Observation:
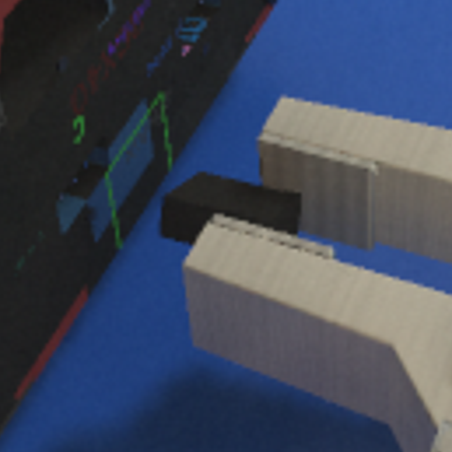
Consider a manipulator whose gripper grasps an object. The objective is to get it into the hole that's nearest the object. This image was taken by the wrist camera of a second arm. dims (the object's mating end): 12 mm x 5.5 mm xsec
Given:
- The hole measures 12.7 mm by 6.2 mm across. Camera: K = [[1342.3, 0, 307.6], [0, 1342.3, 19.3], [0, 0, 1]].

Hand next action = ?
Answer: Tilt the object's rear end 2.0° toward the bottom of the picture, pivoting on its leading end. Roll it 30.4° anticlockwise, as seen from its rear end. Move the object 1.1 mm toward the bottom of the picture and 1.0 mm toward the viewer. Then push it straight in.
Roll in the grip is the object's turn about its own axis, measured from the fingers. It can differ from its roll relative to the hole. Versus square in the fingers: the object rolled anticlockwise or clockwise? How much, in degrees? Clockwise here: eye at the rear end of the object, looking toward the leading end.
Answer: clockwise, 30.4°
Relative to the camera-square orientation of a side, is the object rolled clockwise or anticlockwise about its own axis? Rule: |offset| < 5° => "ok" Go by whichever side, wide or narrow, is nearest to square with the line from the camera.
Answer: anticlockwise
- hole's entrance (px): (84, 184)
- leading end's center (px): (179, 202)
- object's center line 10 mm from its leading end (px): (253, 221)
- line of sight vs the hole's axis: 65.5°
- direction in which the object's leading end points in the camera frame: [-0.94, -0.19, 0.27]
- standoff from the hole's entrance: 12.7 mm
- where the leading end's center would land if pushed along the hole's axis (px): (89, 176)
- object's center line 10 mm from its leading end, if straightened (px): (252, 223)
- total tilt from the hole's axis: 2.4°
